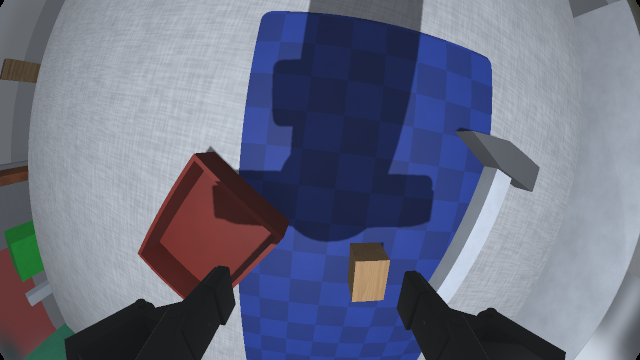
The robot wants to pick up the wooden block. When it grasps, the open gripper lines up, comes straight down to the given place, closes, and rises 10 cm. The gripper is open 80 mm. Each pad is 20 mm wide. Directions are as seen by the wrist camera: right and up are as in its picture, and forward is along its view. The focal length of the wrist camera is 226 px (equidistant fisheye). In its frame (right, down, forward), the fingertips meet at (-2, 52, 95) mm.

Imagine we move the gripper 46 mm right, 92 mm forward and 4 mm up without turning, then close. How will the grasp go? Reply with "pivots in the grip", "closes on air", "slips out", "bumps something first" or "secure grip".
closes on air
